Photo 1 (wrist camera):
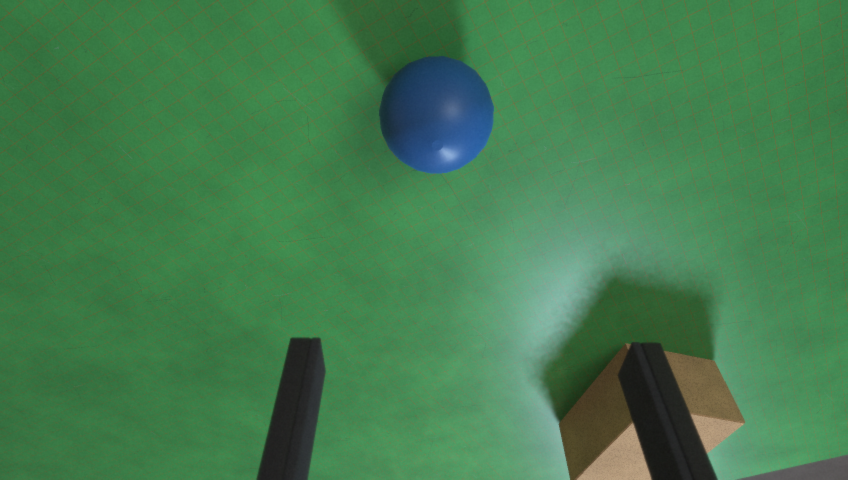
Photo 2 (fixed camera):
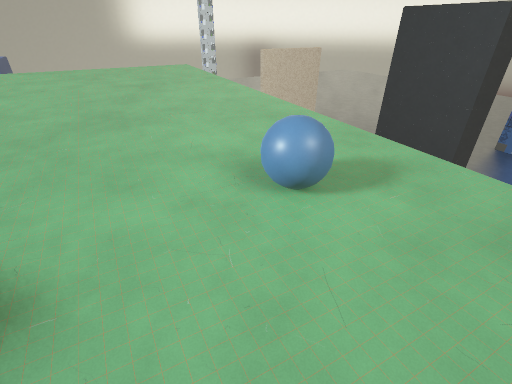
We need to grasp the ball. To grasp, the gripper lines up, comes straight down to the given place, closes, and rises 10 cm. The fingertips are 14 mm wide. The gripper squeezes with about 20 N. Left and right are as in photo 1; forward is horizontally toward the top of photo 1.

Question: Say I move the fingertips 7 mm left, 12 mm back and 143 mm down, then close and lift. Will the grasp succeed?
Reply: Yes
